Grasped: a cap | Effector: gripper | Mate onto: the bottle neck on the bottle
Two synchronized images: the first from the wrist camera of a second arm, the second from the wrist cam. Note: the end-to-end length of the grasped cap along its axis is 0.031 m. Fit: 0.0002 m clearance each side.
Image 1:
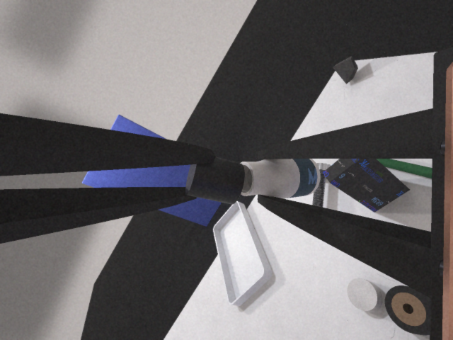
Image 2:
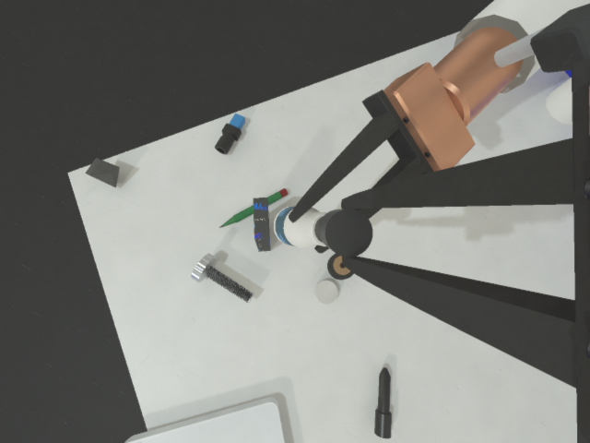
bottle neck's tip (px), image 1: (243, 178)
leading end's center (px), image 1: (236, 183)
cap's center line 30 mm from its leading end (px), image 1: (192, 173)
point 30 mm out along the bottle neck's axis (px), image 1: (205, 180)
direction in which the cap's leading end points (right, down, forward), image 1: [0.93, 0.24, 0.28]
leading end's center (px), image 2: (338, 229)
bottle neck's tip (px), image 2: (326, 229)
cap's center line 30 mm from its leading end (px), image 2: (348, 232)
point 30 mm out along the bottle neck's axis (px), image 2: (351, 232)
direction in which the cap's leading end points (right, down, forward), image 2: [-0.05, 0.00, 1.00]
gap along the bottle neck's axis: 8.7 mm
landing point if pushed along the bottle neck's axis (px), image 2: (331, 228)
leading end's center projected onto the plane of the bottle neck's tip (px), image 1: (246, 182)
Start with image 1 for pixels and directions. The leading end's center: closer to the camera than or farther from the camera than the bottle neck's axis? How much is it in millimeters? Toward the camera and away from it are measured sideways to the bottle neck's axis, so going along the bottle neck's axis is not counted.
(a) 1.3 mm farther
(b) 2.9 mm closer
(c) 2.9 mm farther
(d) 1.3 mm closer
b
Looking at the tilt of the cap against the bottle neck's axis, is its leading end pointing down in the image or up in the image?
down
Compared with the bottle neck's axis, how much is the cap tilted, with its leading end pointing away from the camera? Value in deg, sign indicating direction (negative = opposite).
-14
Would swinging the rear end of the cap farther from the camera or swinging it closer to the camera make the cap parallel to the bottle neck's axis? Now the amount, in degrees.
closer, 14°
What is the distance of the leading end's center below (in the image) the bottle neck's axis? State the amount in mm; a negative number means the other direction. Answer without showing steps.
3.1
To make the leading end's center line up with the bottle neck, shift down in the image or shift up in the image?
up
